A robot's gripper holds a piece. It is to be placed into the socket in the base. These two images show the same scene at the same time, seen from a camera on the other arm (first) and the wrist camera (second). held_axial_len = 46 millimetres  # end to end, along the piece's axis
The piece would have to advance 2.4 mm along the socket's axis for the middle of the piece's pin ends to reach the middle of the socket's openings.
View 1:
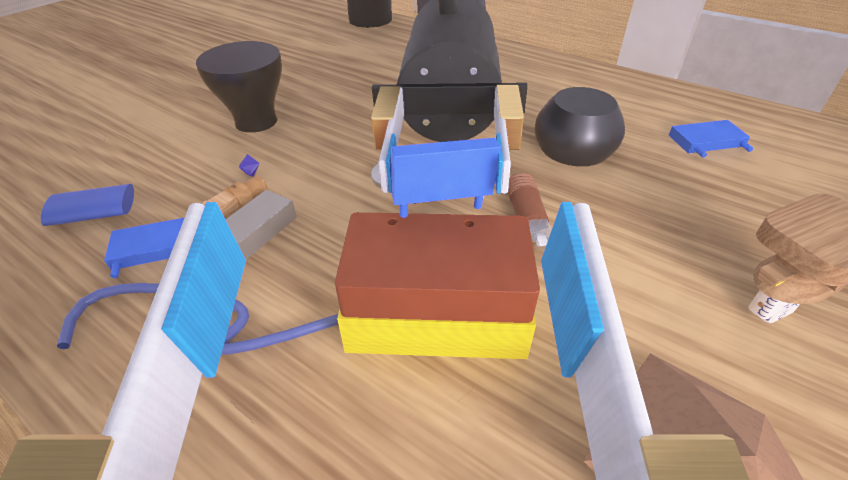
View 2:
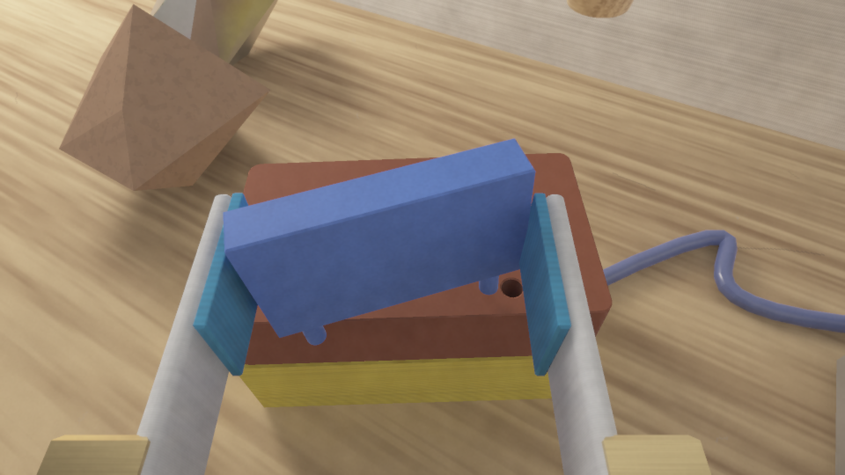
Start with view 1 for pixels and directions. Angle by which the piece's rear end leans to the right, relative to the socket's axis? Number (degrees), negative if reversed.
3
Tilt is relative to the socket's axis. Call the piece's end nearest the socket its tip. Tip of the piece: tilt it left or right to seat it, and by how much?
Right by 3°
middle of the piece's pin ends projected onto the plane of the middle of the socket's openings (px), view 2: [405, 316]
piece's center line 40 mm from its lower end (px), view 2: [383, 211]
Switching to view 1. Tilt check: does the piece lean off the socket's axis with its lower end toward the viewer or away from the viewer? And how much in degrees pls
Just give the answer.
away, 1°
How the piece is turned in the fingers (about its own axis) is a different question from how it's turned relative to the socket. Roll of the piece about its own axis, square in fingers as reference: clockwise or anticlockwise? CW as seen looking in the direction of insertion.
anticlockwise
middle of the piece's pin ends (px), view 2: [404, 312]
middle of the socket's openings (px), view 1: [430, 222]
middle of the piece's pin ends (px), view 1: [441, 211]
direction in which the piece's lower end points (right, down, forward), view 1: [-0.03, 0.72, 0.69]
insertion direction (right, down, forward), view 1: [0.01, 0.73, 0.69]
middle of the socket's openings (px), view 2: [427, 290]
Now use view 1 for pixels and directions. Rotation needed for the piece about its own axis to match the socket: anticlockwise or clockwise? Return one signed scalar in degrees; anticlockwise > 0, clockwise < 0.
-15
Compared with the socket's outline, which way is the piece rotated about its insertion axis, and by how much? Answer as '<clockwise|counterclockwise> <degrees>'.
counterclockwise 15
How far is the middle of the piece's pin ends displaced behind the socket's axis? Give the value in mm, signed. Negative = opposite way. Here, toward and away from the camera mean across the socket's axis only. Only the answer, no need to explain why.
7.8
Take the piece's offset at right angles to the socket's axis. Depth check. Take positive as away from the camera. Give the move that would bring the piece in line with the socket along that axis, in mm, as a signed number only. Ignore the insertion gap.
-7.8
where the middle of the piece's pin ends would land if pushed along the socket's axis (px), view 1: [441, 214]
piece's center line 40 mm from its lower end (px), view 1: [445, 155]
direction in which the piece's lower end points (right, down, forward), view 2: [0.08, 0.62, 0.78]
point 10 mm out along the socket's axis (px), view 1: [430, 209]
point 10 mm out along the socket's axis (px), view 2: [426, 269]
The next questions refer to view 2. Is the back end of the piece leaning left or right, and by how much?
Left, 3°
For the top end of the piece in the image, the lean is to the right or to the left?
left
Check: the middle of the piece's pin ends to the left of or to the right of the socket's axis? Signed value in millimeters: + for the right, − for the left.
-6.6
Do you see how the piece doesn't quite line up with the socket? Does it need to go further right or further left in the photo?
It needs to go further right.
